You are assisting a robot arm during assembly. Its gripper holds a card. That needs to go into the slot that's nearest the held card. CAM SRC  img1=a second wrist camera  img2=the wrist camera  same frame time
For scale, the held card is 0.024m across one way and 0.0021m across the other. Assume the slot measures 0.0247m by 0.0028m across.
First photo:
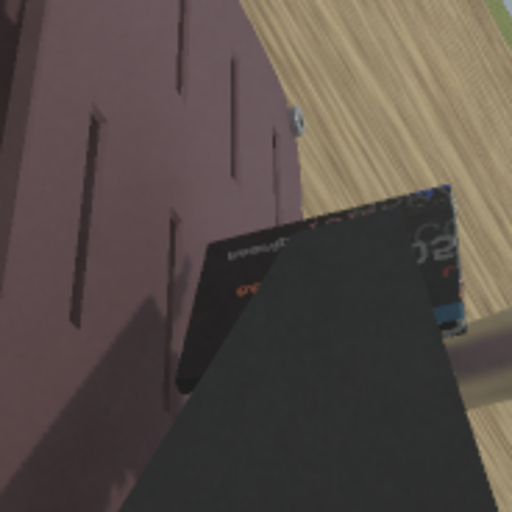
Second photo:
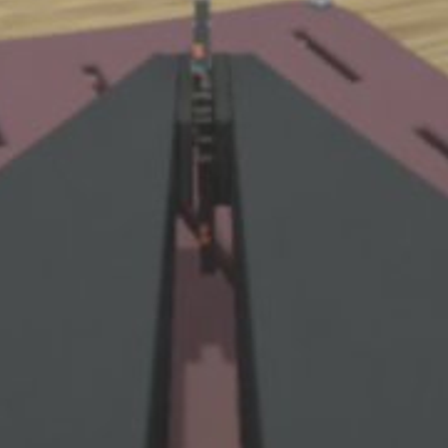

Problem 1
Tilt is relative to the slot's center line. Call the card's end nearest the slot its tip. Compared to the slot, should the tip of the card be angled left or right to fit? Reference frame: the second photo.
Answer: Left.
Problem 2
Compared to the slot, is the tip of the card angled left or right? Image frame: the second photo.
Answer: Right.
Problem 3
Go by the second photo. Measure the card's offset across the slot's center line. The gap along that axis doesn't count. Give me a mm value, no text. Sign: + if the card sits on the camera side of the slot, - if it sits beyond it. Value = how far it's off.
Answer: 1.1
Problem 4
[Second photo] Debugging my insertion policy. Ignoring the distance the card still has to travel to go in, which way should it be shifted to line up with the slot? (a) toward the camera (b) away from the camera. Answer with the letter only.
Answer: b
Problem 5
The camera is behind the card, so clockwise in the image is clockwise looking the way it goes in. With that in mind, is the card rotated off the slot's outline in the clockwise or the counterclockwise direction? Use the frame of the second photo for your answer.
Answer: It's rotated off in the clockwise direction.
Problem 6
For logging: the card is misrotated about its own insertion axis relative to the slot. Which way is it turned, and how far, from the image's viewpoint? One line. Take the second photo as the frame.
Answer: clockwise 23 degrees
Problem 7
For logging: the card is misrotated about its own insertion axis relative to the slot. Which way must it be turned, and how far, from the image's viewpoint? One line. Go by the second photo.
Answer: counterclockwise 23 degrees
